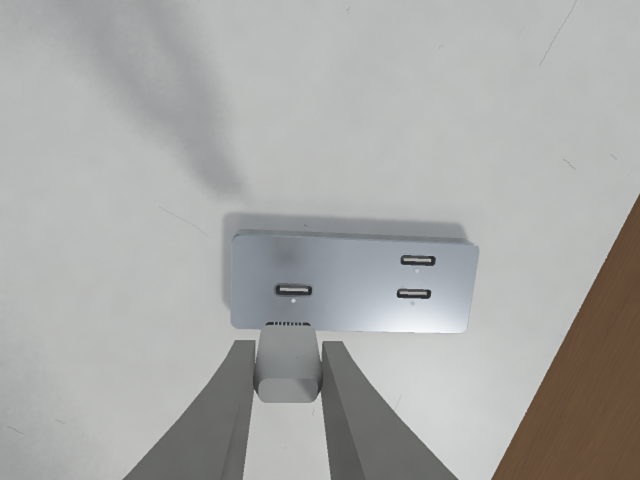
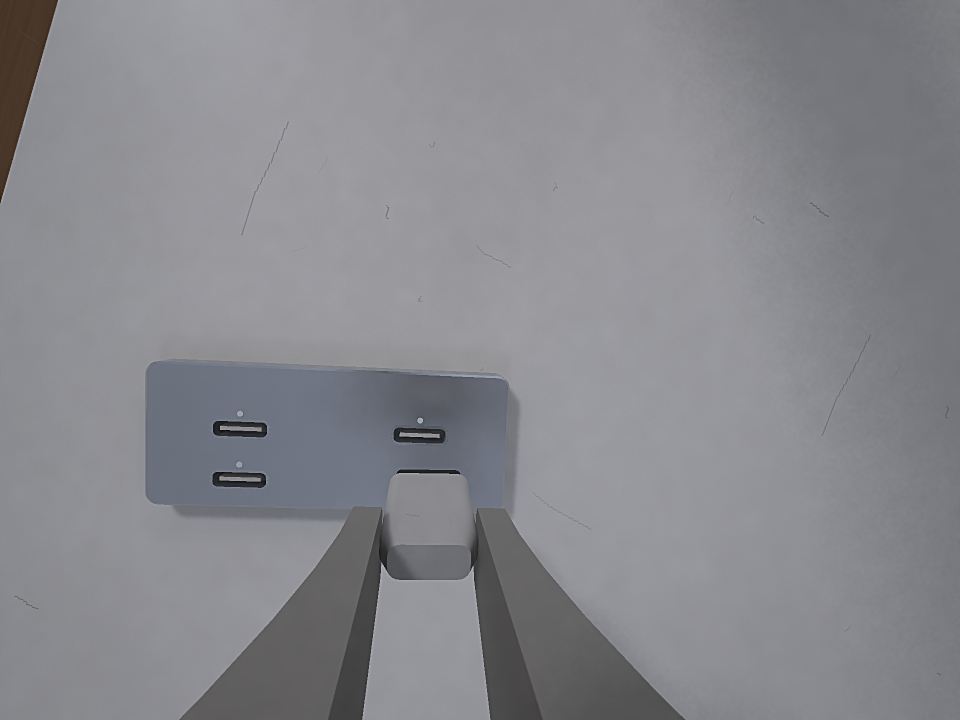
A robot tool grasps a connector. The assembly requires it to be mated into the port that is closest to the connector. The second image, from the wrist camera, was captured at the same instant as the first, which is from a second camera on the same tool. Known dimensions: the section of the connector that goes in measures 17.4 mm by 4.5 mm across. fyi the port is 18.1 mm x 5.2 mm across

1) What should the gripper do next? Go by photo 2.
Tilt the connector's rear end 4° toward the top of the picture, pivoting on its tip. Move the connector 3 mm to the left and 2 mm toward the top of the picture. Then push it straight in.
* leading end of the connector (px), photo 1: (288, 327)
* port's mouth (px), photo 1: (293, 290)
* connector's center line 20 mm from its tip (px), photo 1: (288, 349)
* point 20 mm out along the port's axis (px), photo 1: (295, 306)
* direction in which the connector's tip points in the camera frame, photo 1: [-0.08, -0.17, 0.98]
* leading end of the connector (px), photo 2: (428, 477)
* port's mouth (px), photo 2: (419, 435)
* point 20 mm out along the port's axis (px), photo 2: (418, 448)
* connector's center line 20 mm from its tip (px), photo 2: (428, 506)
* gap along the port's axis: 45 mm
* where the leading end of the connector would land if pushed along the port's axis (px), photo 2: (429, 441)
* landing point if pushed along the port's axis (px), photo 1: (286, 286)
